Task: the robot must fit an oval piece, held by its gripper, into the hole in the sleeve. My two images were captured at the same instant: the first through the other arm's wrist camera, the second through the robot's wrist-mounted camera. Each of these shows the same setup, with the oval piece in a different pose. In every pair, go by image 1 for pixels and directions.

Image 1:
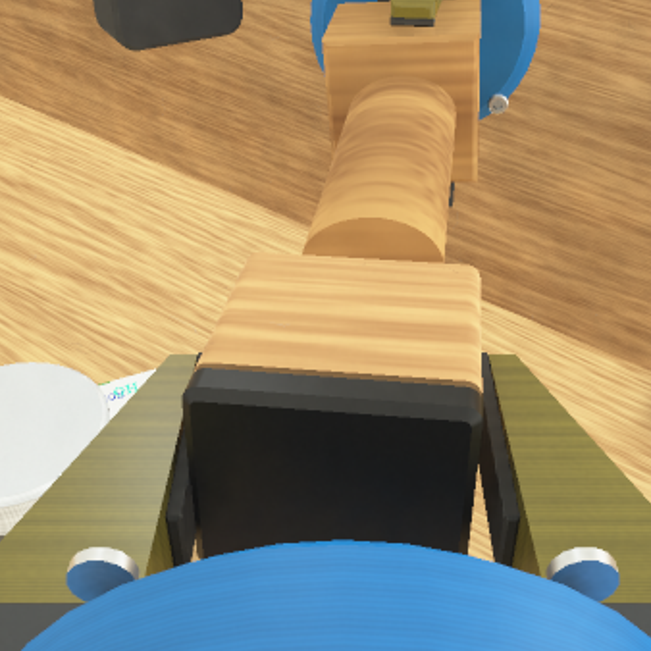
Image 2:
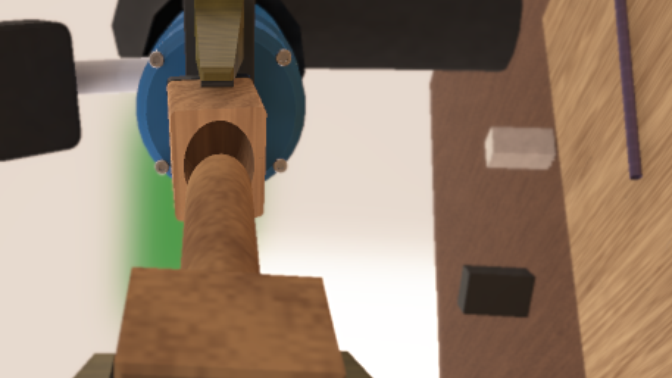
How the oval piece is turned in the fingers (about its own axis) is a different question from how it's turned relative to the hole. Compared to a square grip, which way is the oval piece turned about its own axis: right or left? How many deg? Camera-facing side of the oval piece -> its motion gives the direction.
left, 4.5 deg
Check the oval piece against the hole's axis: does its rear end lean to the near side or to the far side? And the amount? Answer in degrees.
near side, 4.8 deg
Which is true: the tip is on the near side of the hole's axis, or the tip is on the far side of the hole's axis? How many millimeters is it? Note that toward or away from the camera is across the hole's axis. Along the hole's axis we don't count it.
near side, 2 mm
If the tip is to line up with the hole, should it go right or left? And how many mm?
right, 1 mm
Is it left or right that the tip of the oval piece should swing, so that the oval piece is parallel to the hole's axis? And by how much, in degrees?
0.0 deg
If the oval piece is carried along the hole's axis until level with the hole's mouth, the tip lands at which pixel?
(358, 329)
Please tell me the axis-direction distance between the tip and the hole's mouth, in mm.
20 mm

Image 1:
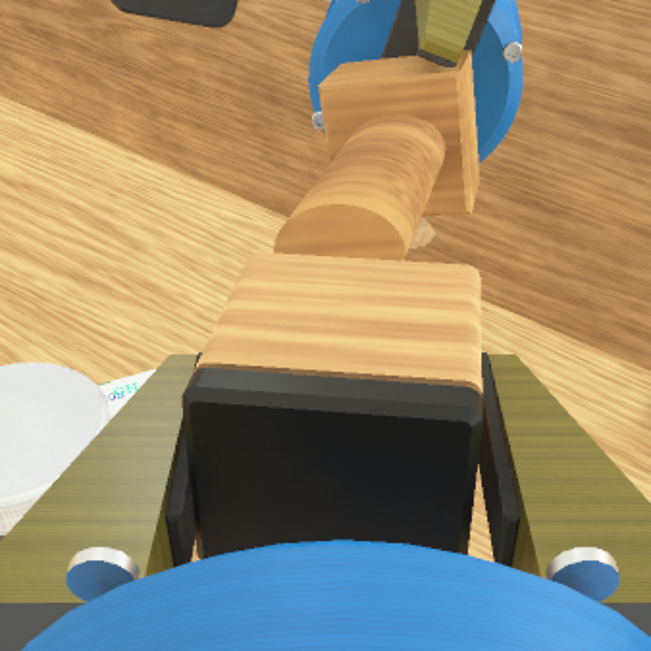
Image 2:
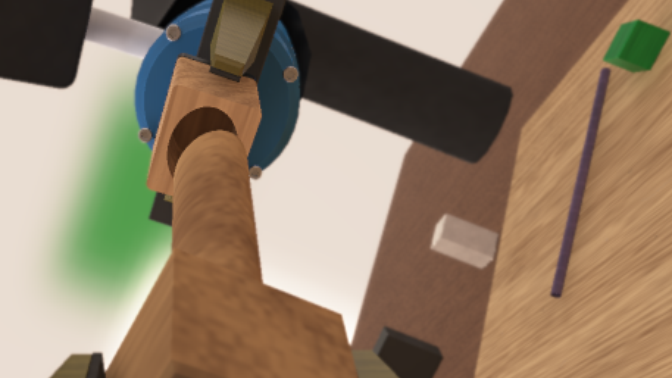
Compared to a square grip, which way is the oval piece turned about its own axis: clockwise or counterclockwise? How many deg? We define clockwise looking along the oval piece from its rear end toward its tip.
clockwise, 27.7 deg
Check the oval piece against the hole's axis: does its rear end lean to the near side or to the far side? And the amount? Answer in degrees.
far side, 2.1 deg
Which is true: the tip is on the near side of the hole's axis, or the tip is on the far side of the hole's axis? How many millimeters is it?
far side, 2 mm
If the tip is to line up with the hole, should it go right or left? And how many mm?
right, 6 mm
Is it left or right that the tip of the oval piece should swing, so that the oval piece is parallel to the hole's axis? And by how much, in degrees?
right, 5.6 deg
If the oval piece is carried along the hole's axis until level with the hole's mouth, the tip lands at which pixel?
(313, 340)
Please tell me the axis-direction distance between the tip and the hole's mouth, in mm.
28 mm

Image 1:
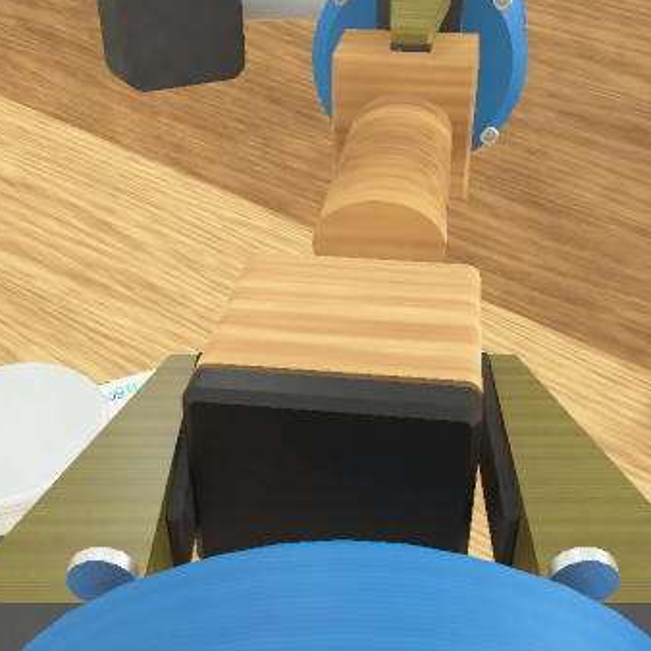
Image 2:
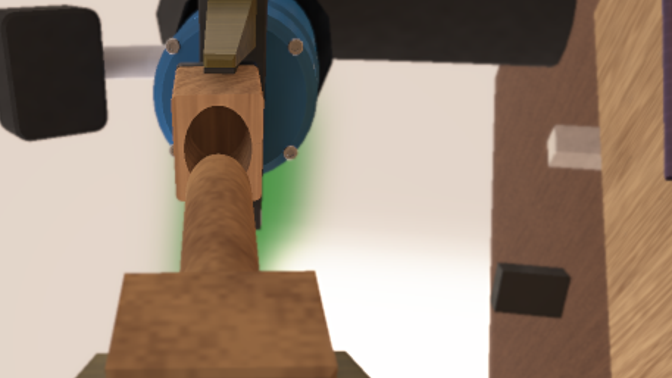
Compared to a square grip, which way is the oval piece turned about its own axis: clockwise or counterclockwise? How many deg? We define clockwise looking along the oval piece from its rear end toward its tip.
0.0 deg
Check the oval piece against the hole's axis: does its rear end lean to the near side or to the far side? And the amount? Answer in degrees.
0.0 deg
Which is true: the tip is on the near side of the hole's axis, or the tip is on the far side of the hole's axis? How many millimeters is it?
0 mm
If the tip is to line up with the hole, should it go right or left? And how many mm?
0 mm
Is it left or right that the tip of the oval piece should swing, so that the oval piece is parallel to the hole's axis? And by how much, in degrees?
0.0 deg
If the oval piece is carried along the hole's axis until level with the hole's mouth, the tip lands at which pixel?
(359, 341)
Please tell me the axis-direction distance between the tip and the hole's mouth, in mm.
30 mm

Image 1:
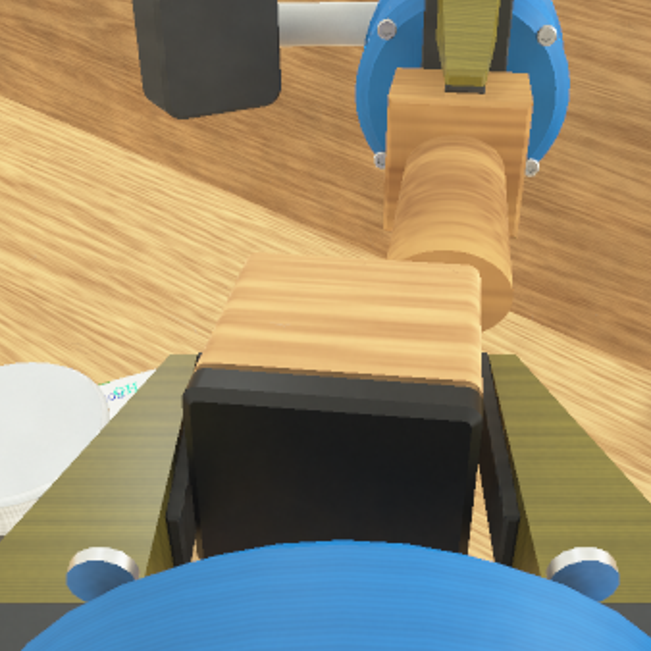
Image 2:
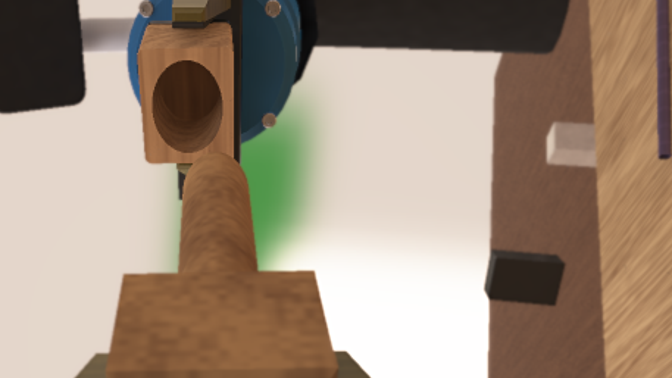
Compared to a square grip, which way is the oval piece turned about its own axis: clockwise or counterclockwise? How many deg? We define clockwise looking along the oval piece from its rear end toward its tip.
0.0 deg
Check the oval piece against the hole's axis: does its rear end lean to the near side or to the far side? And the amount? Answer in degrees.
far side, 0.5 deg
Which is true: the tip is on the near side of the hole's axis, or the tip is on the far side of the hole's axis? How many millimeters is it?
far side, 7 mm
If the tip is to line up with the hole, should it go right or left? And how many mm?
left, 12 mm
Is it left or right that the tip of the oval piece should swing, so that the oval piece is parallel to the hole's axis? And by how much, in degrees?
right, 0.5 deg
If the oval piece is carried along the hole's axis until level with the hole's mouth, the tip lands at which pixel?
(441, 393)
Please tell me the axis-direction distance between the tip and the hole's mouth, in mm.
29 mm

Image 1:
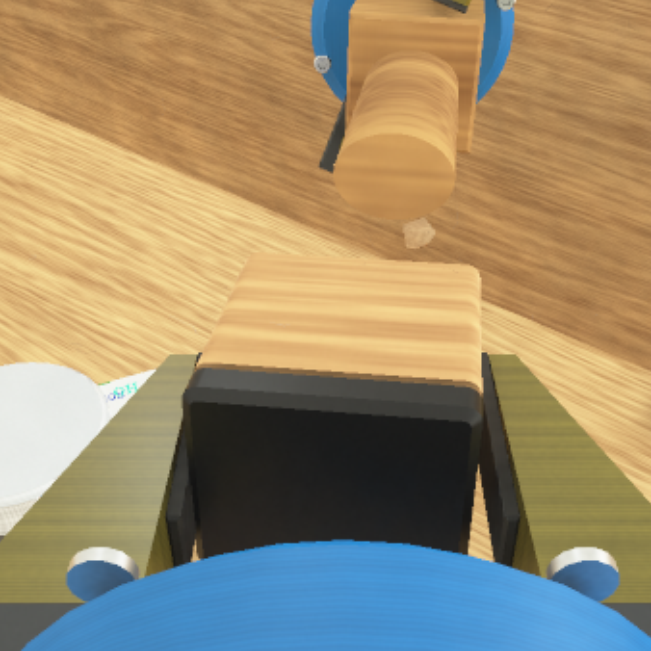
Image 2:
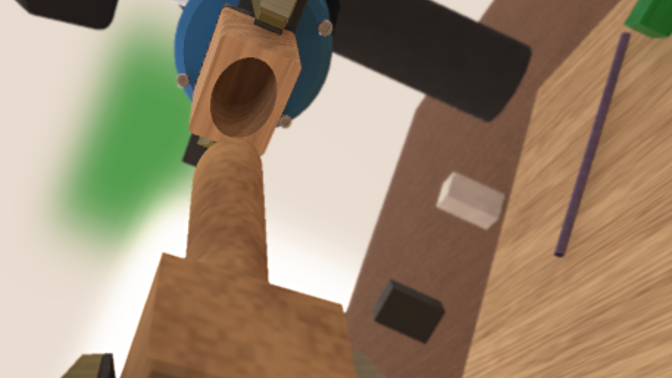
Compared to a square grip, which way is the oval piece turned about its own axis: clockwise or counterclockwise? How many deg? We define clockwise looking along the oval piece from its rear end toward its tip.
clockwise, 19.4 deg
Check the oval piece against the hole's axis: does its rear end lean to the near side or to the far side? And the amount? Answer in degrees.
0.0 deg
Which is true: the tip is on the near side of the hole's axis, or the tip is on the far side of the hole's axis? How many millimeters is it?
near side, 4 mm
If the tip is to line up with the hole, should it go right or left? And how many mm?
0 mm
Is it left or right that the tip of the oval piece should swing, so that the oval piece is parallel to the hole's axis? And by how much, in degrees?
0.0 deg
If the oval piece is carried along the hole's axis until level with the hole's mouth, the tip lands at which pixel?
(367, 314)
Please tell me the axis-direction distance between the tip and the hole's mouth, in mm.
50 mm
